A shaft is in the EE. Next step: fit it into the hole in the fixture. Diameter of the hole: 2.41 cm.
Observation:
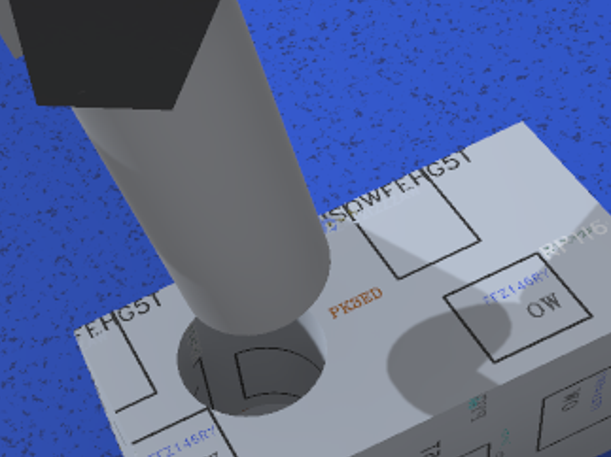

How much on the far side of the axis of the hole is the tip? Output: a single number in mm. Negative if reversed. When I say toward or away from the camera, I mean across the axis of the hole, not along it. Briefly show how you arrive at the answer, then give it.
Tip at (257, 274), hole at (251, 352)
Gap along the axis ≈ 16.1 mm
Pushed straight in, it lands at (268, 334)
Its miss has a component of 14.9 px farther from the camera
Scale that way ≈ 5.08 px/mm
Offset = 14.9 / 5.08 = 2.9 mm
Final answer: 2.9
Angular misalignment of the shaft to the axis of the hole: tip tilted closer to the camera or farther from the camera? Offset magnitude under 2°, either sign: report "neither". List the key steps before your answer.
Tip at (257, 274)
30 mm back along its center line: (204, 164)
If it were straight, that would be at (233, 139)
The difference has a component of 15.5 px closer to the camera
At about 5.48 px/mm, that's 15.5 / 5.48 = 2.8 mm
Its top leans asin(2.8 / 30) = 5° that way, so its tip points farther from the camera
Final answer: Farther
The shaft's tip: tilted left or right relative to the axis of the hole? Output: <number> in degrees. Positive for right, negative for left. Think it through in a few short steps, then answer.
Tip at (257, 274)
30 mm back along its center line: (204, 164)
If it were straight, that would be at (233, 139)
The difference has a component of 32.4 px left
At about 7.55 px/mm, that's 32.4 / 7.55 = 4.3 mm
Its top leans asin(4.3 / 30) = 8° that way, so its tip points right
Final answer: 8
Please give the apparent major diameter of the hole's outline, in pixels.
150 px
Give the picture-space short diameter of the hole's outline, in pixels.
122 px
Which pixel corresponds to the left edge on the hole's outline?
(177, 366)
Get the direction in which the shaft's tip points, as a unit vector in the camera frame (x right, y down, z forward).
[0.35, 0.45, 0.82]
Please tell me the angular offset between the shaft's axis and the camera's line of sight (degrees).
33°
